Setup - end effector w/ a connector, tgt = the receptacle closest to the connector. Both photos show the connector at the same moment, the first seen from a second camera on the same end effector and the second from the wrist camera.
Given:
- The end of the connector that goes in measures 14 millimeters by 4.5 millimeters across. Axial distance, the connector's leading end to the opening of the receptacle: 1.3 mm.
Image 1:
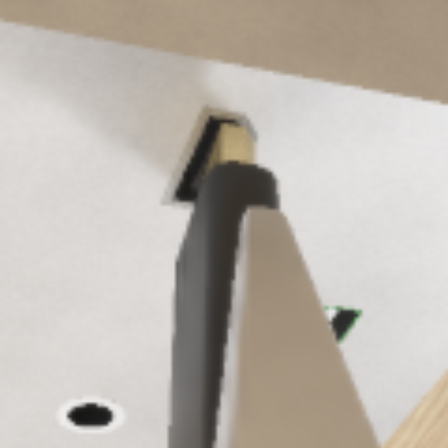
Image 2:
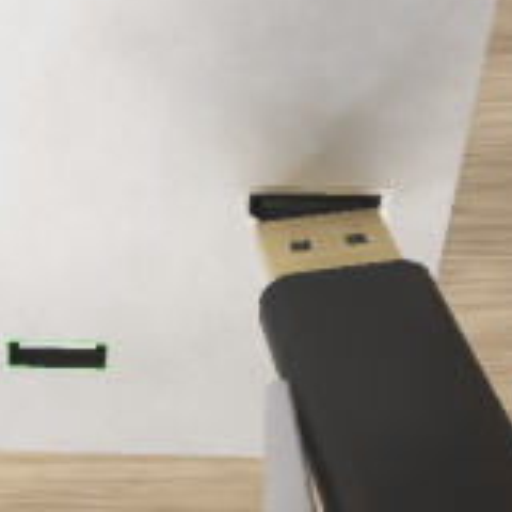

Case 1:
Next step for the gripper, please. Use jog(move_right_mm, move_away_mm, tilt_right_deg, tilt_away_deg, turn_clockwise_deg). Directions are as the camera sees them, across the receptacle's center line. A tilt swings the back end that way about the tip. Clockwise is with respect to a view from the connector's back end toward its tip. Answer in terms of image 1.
jog(-1.5, -0.5, 3, 9, 3)
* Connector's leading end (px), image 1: (225, 172)
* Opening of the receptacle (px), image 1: (211, 162)
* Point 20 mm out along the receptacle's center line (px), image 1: (222, 300)
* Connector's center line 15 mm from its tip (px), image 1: (225, 259)
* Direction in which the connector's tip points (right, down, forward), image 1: [0.11, -0.64, 0.76]
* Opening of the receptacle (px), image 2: (313, 210)
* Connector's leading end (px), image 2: (314, 229)
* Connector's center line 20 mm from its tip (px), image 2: (384, 387)
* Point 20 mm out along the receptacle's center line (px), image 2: (353, 380)
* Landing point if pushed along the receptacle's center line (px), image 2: (312, 220)
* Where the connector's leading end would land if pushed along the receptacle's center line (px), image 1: (224, 164)

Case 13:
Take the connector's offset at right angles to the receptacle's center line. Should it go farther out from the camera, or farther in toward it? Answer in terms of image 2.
Farther in toward the camera, 1.5 mm.
